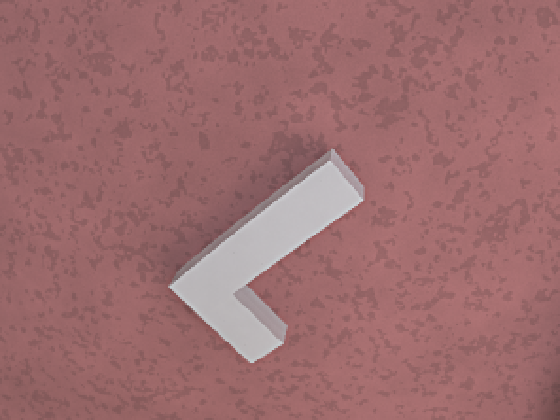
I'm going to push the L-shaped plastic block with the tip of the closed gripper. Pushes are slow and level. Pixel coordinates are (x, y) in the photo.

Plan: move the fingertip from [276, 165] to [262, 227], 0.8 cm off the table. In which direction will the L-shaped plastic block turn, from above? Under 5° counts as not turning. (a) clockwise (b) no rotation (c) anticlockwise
a
